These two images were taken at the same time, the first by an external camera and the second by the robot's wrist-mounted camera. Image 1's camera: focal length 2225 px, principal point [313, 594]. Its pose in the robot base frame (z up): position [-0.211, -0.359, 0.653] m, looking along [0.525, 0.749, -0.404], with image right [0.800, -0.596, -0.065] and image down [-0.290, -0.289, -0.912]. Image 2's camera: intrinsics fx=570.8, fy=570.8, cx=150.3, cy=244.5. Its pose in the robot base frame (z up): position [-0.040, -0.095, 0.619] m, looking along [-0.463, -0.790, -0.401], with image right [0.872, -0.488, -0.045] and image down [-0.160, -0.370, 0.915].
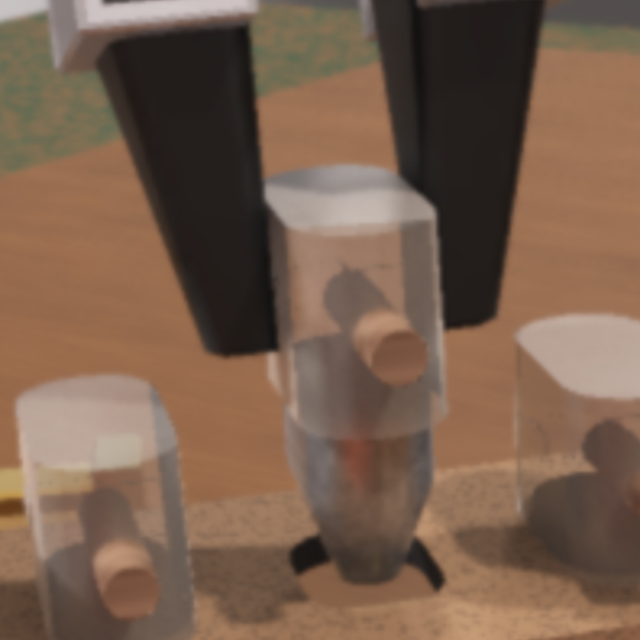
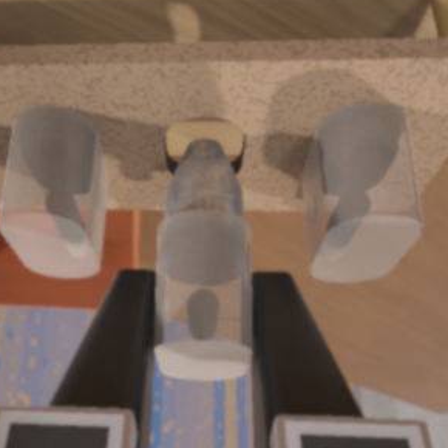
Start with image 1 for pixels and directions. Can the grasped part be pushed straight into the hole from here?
Yes. It's lined up and straight, so push it straight in.

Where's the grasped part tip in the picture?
[365, 565]

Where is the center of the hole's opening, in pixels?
[365, 567]

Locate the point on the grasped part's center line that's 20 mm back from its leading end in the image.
[354, 390]

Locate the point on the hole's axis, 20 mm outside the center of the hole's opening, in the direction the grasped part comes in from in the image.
[354, 391]

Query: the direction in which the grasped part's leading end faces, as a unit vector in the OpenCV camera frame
[0.07, 0.91, 0.40]

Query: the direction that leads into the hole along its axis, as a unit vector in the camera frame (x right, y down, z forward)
[0.07, 0.91, 0.40]

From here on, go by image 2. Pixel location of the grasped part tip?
[204, 154]

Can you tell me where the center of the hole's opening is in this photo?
[204, 153]

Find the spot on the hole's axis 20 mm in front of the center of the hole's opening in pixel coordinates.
[203, 248]

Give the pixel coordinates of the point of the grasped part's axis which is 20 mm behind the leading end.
[203, 249]

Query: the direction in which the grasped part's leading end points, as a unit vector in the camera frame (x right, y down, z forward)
[0.04, -0.92, 0.40]

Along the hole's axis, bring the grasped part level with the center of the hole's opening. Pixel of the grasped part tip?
[204, 153]

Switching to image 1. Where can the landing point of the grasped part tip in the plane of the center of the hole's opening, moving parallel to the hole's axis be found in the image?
[365, 567]
